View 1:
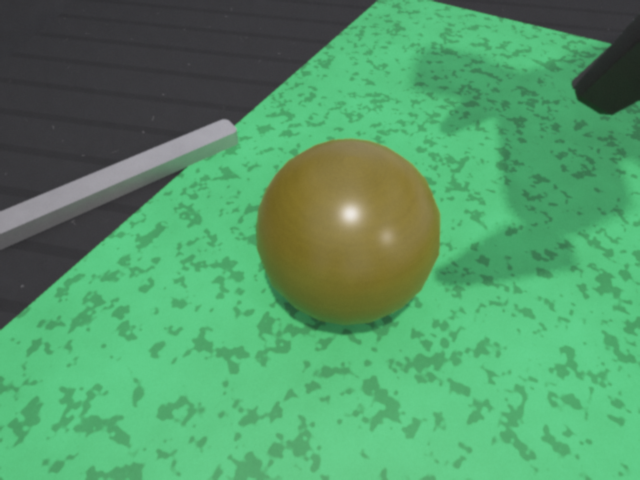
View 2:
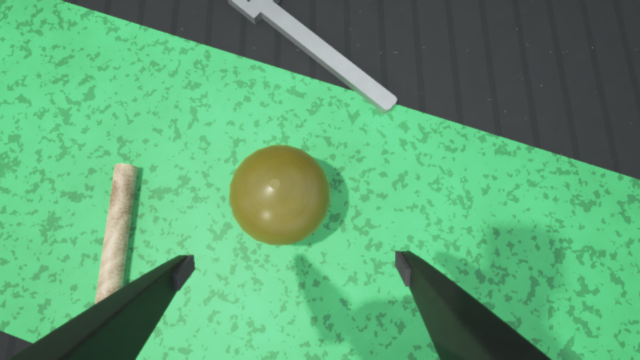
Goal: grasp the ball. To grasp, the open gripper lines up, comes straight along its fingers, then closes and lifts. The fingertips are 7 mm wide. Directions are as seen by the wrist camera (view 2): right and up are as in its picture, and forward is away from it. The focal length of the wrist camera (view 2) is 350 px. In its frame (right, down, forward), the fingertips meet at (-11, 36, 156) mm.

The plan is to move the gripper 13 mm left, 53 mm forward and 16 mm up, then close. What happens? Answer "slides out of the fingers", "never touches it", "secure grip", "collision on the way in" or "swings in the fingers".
never touches it

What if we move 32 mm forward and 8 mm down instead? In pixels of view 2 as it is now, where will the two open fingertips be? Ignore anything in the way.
(216, 263) and (382, 260)

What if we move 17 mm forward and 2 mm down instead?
(207, 257) and (387, 253)

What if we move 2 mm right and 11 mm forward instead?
(207, 256) and (393, 252)
